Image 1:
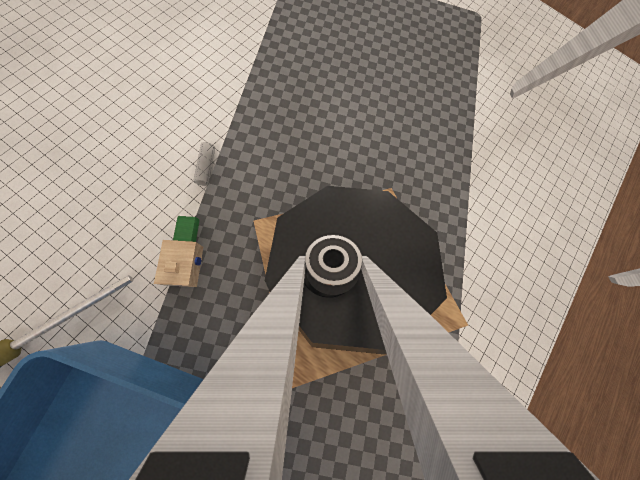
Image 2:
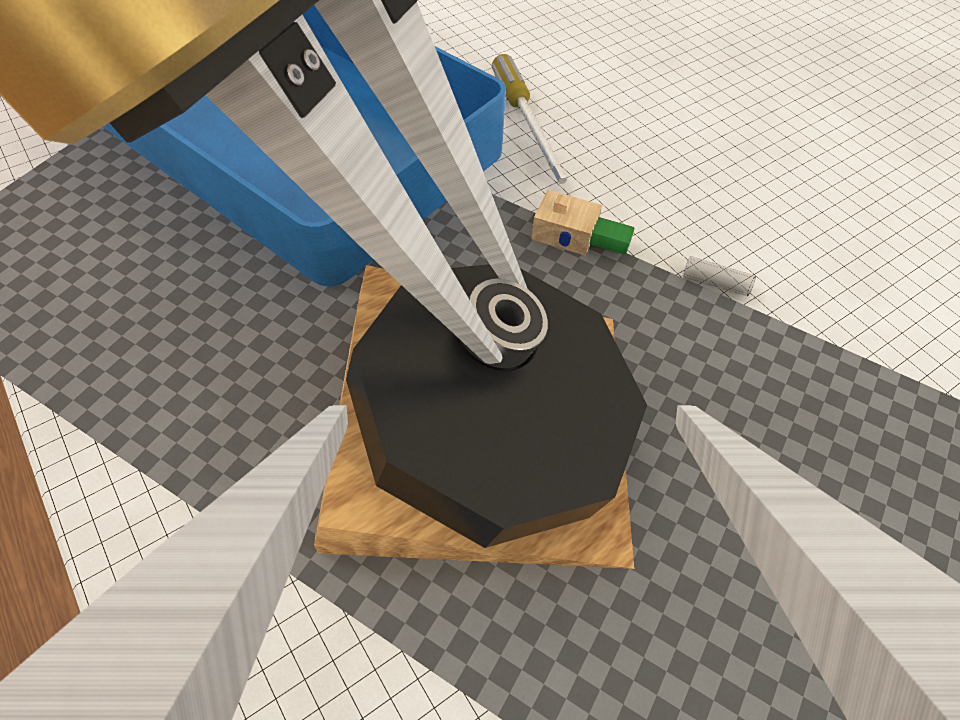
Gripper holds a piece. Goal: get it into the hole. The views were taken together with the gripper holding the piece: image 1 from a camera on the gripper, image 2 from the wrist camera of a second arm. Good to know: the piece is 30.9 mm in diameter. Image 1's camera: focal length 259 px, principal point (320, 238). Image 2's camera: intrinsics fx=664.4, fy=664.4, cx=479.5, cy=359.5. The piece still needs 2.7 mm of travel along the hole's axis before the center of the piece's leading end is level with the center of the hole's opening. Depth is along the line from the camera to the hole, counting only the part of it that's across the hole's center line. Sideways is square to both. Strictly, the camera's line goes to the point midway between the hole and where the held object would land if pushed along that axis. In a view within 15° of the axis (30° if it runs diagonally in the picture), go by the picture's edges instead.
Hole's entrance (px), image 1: (328, 269)
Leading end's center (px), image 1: (332, 269)
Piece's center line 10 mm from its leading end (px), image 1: (333, 261)
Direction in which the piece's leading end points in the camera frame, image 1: [0.00, 0.56, 0.83]
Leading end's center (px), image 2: (495, 332)
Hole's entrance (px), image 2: (497, 333)
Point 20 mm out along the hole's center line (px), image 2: (514, 302)
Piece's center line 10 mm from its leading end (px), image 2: (506, 317)
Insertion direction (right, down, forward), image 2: [-0.28, 0.52, 0.81]
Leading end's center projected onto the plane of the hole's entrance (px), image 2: (493, 336)
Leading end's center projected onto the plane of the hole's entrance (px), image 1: (332, 271)

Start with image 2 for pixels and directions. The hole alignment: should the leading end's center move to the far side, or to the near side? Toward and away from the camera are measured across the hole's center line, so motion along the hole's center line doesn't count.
Far side

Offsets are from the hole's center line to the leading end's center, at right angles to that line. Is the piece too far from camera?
No

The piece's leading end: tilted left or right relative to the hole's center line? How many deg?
5° left

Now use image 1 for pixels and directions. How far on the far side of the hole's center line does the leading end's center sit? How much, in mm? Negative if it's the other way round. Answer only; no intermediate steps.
-0.5

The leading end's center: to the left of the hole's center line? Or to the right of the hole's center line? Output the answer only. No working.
Right

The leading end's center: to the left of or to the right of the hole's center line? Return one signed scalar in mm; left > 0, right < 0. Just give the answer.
-2.4
